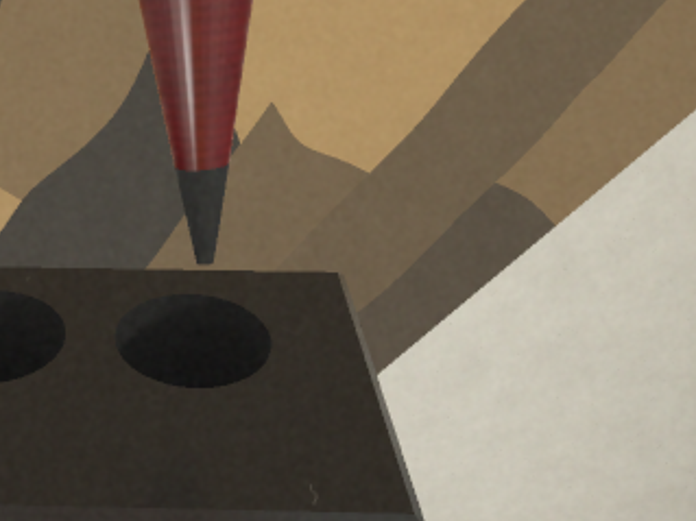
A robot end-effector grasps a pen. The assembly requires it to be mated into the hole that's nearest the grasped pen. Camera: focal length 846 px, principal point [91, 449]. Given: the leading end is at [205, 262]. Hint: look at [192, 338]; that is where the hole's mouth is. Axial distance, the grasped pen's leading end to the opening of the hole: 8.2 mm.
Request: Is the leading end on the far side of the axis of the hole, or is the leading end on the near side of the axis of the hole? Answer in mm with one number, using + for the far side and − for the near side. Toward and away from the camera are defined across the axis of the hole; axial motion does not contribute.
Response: -4.0
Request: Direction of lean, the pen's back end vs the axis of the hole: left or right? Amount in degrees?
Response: Left, 8°
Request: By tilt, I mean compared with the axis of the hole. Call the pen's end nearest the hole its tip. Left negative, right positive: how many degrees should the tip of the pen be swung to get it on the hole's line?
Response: -8°
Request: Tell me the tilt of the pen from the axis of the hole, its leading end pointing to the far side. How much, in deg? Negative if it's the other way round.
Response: -13
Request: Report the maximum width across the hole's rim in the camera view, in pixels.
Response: 156 px
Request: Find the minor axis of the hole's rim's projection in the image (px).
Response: 93 px
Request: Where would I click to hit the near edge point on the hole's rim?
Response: [187, 387]
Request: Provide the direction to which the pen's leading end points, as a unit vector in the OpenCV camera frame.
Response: [0.10, 0.86, 0.50]
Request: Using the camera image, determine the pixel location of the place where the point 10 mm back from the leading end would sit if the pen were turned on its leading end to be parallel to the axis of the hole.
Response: [223, 81]
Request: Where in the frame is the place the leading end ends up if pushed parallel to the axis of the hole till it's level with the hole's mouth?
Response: [193, 375]
